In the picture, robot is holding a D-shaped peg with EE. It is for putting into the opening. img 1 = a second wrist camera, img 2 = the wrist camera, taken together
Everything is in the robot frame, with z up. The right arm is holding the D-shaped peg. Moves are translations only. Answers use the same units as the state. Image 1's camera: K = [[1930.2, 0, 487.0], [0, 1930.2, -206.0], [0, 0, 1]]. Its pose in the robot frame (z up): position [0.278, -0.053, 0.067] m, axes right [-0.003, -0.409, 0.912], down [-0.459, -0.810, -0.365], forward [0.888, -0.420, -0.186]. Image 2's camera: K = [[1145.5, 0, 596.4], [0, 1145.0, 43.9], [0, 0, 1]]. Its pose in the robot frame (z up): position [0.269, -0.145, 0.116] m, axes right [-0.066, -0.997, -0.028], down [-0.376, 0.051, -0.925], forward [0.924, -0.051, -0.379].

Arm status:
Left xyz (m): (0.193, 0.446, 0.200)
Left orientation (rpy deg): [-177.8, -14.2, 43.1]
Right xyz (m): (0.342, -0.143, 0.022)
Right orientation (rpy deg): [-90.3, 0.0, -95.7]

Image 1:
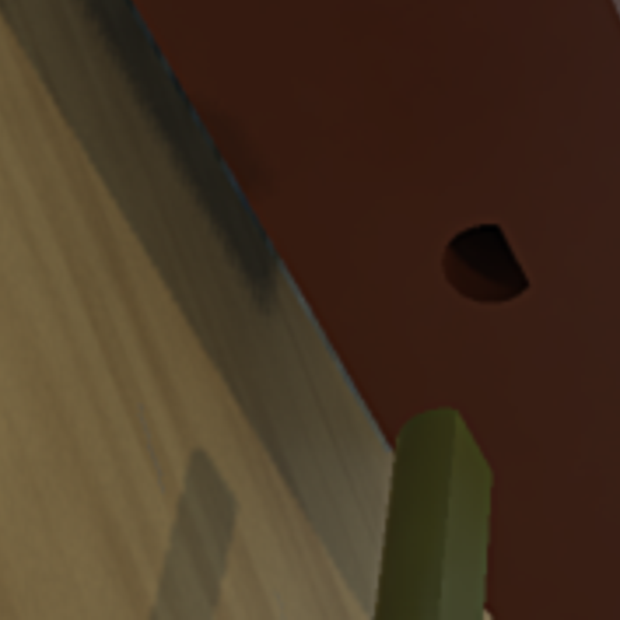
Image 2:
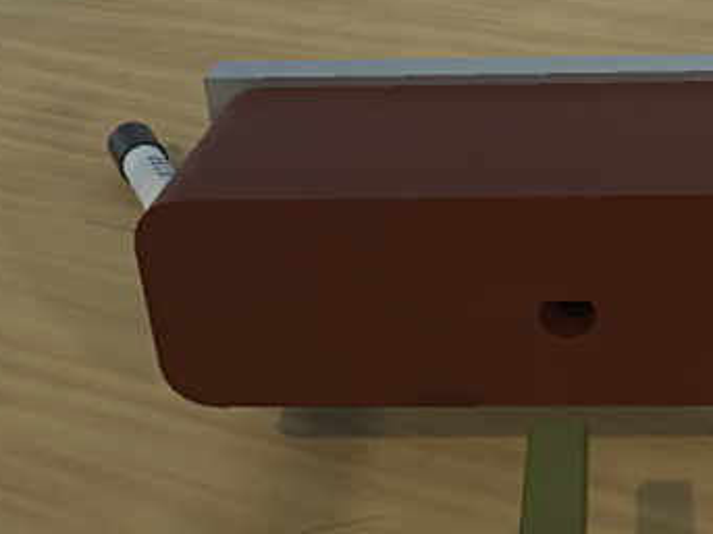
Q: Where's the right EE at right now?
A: (0.342, -0.143, 0.022)
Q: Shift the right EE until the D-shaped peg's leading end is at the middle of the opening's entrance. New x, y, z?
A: (0.362, -0.145, 0.024)
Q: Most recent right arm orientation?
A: [-90.3, 0.0, -95.7]
